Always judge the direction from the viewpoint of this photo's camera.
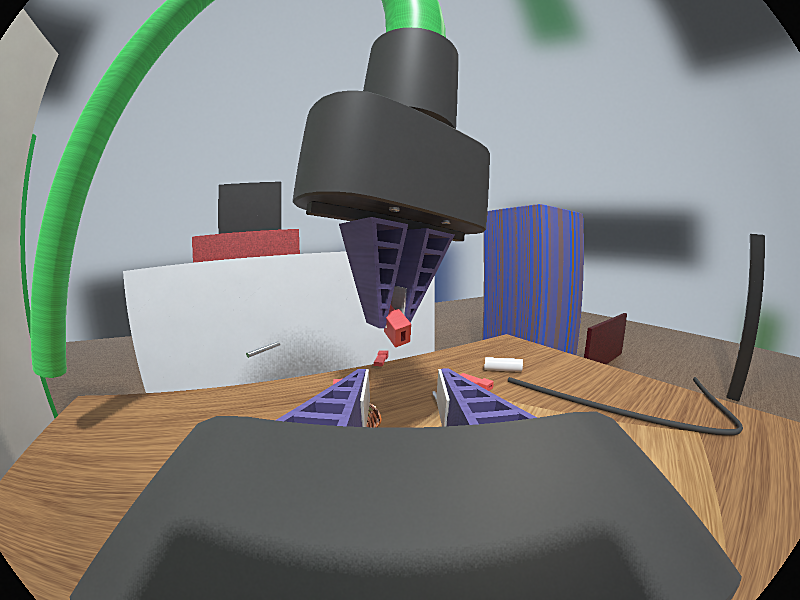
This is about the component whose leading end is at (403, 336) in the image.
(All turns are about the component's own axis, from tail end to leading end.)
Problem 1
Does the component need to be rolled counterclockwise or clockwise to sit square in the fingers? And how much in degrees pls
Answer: clockwise, 21°
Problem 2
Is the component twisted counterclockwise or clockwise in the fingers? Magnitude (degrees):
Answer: counterclockwise, 21°
